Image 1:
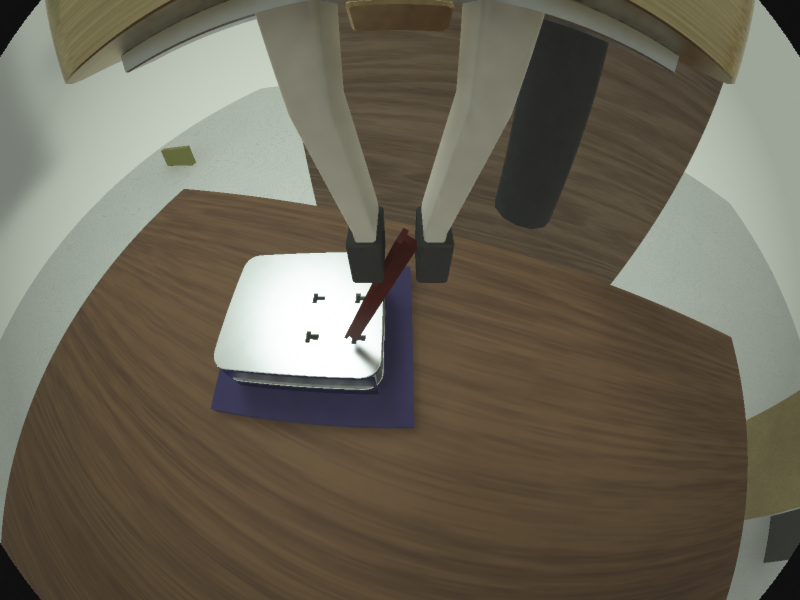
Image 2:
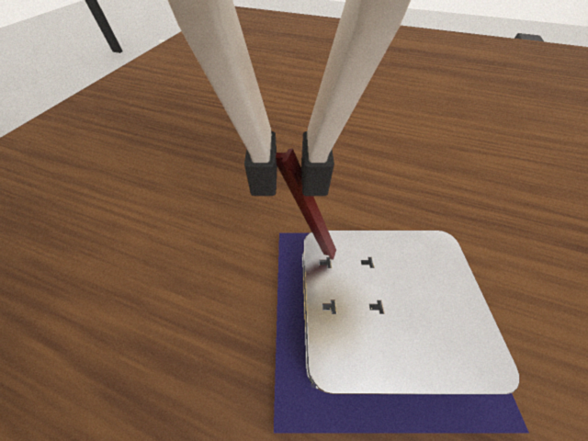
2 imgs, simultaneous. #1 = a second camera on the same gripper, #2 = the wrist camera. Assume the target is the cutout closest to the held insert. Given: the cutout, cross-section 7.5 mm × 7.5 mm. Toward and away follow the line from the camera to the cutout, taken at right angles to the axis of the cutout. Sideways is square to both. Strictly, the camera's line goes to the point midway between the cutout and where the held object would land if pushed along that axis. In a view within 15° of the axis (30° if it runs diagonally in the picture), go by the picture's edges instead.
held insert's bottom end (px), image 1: (352,335)
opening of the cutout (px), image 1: (358,337)
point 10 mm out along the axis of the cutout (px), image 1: (356,328)
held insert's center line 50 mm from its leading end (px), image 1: (379,289)
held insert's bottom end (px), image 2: (329,253)
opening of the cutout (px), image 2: (325,262)
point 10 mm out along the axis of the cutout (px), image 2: (327,255)
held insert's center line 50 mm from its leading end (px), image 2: (306,205)
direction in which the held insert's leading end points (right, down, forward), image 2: [0.35, 0.61, 0.71]
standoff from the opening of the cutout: 7.2 mm
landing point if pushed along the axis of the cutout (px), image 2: (328,258)
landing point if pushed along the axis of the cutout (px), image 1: (354,341)
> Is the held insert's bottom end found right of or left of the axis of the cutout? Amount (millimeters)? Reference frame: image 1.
left, 3.0 mm
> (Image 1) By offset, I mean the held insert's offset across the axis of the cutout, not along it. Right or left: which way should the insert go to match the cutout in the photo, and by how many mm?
Right, 3.0 mm
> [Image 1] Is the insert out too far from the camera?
No
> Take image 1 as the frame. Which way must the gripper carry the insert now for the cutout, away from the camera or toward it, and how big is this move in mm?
Away from the camera, 1.9 mm.
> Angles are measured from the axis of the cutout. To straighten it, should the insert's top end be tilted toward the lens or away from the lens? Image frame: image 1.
Away from the lens, 11 degrees.
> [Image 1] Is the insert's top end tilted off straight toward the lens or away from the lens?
Toward the lens, 11 degrees.
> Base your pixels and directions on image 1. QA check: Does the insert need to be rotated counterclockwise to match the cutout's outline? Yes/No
Yes
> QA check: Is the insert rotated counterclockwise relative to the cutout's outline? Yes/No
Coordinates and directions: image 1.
No
